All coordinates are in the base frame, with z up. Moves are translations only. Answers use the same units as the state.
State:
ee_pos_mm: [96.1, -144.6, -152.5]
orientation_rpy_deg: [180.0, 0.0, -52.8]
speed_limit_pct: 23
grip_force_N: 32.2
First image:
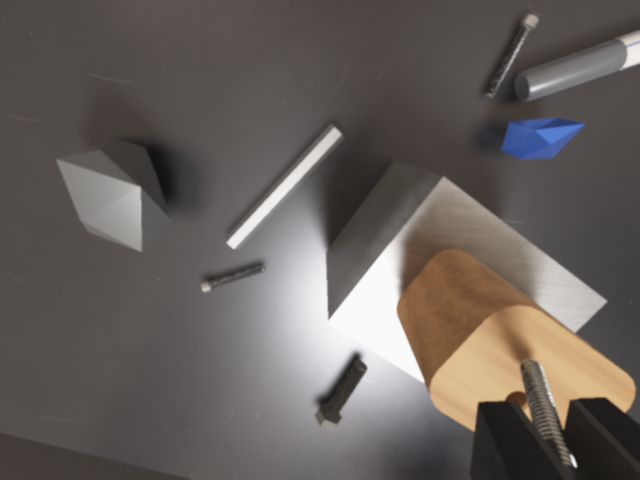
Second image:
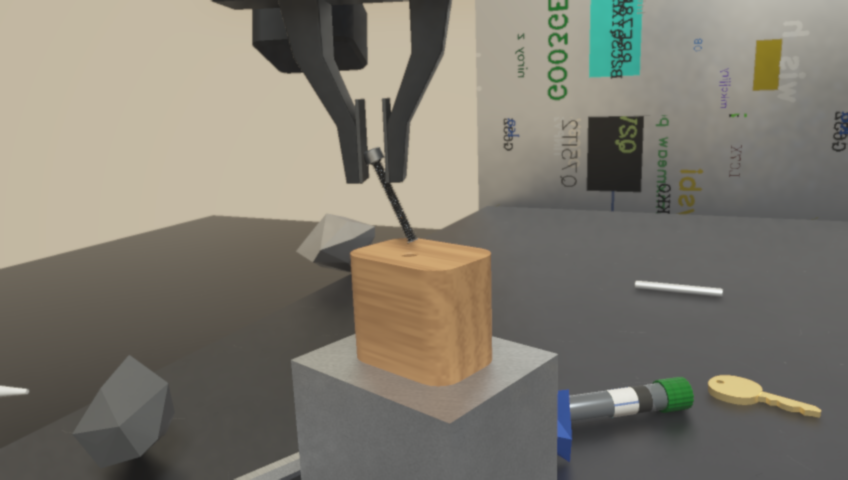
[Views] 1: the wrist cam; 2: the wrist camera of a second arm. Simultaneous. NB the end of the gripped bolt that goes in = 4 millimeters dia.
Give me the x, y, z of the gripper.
[96.1, -144.6, -152.5]
